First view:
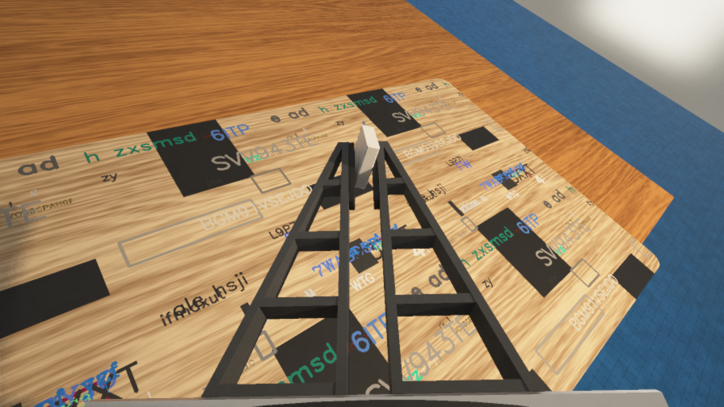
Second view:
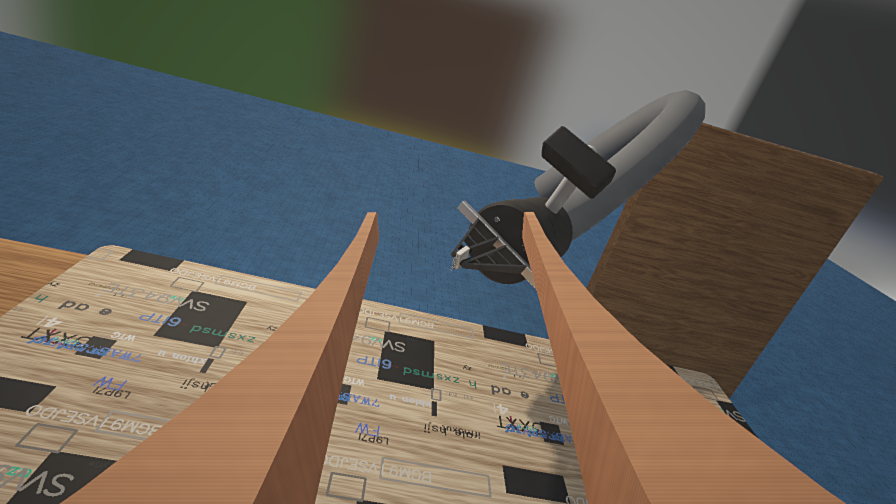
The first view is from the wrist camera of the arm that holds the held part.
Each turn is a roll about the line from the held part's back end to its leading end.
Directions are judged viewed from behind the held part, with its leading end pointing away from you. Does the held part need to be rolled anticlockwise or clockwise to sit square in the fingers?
Anticlockwise
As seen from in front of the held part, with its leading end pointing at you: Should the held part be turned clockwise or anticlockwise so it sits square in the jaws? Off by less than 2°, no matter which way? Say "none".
Clockwise
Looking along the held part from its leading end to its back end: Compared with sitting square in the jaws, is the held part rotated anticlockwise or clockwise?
Anticlockwise
